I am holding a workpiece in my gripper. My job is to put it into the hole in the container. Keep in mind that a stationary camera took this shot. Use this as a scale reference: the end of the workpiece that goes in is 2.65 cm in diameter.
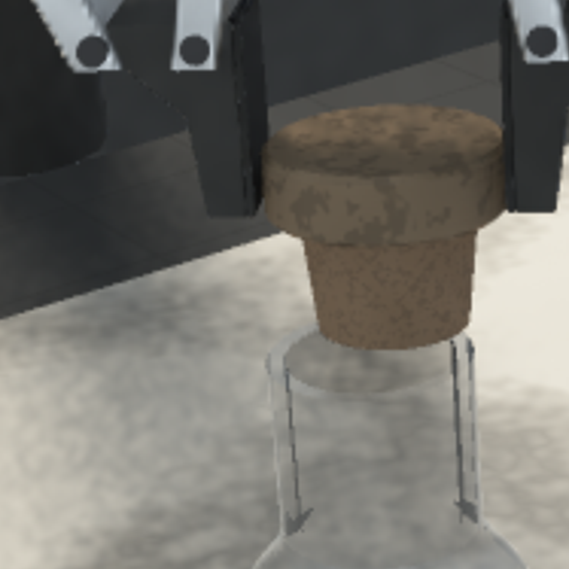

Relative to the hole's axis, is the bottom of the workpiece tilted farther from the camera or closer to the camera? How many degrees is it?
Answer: 3.2° closer
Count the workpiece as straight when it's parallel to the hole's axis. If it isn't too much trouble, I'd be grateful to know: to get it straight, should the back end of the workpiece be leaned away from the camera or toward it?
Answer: Toward
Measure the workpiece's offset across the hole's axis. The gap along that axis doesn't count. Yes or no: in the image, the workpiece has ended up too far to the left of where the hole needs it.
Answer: No
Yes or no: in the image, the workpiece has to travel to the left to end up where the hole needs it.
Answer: Yes
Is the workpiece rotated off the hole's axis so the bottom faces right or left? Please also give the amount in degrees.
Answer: 0.6° left
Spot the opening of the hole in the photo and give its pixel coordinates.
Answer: (370, 355)
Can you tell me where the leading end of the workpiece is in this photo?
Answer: (394, 321)
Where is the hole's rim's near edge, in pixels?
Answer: (372, 393)
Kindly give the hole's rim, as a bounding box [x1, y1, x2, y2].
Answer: [284, 318, 456, 393]
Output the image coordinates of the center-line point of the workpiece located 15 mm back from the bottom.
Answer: (389, 228)
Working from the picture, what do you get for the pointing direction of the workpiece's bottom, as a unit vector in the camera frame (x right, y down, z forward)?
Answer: [0.06, 0.90, 0.42]
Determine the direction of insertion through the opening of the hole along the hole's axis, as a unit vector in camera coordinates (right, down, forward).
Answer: [0.06, 0.88, 0.47]
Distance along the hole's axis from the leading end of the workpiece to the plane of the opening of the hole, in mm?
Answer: 5 mm
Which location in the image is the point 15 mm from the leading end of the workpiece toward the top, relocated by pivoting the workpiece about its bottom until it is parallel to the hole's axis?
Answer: (388, 230)
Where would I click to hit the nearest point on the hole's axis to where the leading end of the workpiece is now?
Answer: (367, 322)
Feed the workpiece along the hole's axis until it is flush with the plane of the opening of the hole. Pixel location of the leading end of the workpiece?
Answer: (396, 353)
